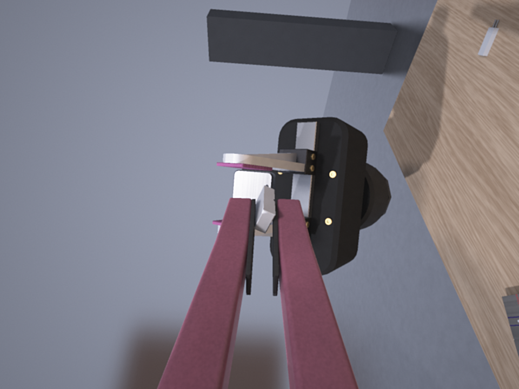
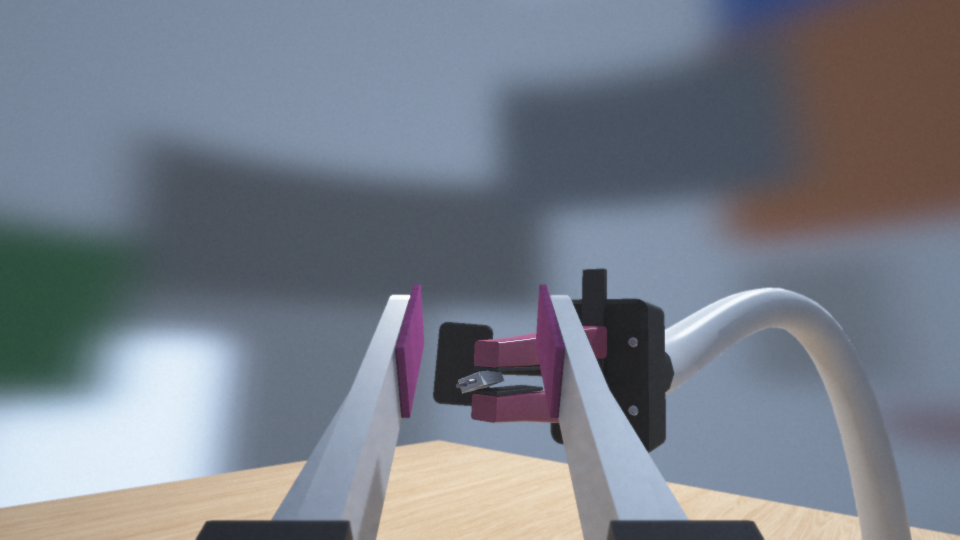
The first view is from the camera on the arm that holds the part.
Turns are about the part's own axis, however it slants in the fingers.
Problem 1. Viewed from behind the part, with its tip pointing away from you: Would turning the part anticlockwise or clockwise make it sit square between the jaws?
Anticlockwise
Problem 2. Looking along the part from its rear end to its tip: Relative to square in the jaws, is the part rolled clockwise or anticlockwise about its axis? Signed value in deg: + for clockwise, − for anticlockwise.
23.5
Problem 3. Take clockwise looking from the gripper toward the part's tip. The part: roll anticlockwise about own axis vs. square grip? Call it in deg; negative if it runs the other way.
-23.5
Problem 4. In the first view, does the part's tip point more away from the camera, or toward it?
Away
